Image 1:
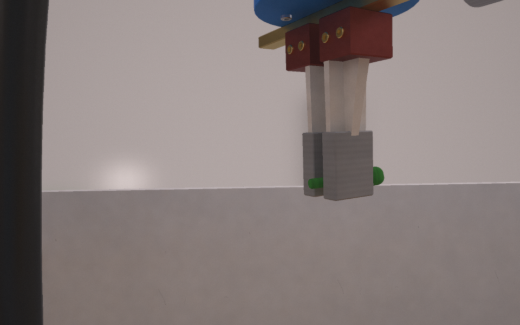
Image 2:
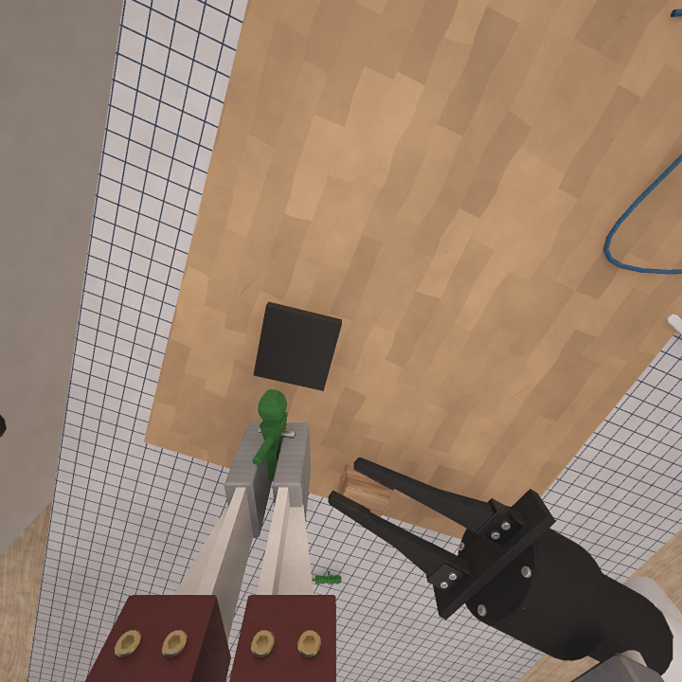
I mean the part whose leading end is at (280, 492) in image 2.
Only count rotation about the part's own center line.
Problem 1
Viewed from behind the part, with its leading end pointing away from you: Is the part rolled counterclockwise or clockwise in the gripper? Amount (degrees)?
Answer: 12.8° clockwise
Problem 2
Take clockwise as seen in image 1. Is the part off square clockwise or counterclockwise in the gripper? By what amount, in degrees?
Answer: 12.8° counterclockwise
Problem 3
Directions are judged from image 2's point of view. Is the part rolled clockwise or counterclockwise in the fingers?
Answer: clockwise
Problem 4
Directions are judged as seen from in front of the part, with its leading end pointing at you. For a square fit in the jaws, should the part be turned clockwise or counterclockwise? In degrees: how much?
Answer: 12.8° clockwise
